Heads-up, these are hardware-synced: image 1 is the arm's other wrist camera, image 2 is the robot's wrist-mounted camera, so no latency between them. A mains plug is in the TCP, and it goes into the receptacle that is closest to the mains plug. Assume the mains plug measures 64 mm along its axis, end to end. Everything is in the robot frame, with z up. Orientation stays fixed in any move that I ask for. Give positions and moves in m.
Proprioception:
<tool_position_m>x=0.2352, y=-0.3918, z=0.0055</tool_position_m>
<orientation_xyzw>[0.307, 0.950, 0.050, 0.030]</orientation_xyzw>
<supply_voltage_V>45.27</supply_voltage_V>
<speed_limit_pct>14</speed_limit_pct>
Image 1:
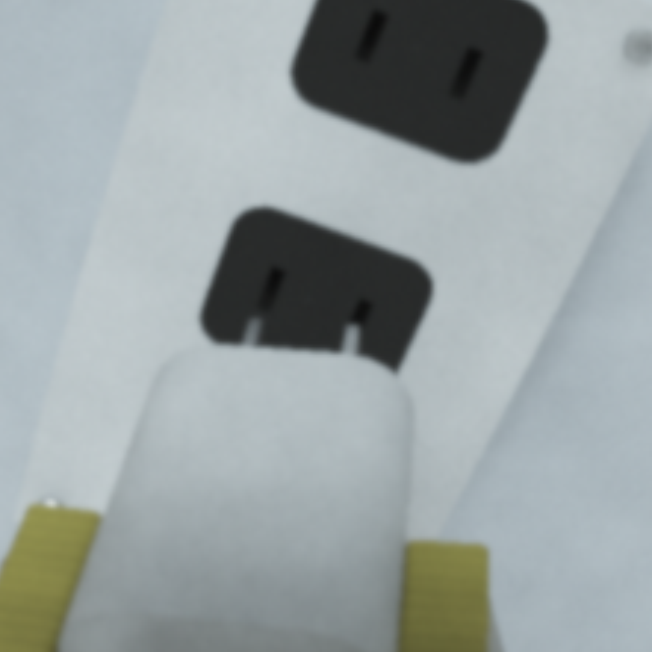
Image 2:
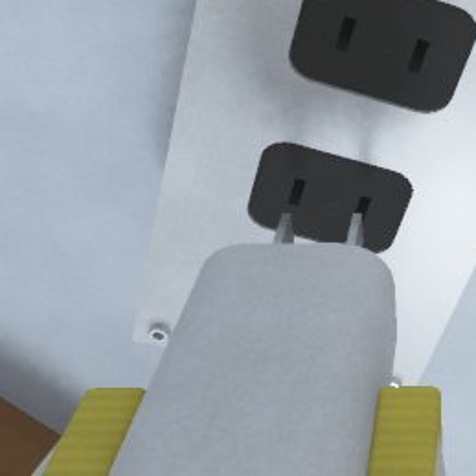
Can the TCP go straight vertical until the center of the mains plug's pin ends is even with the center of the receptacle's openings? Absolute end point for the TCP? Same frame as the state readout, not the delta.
x=0.2352, y=-0.3918, z=-0.0023
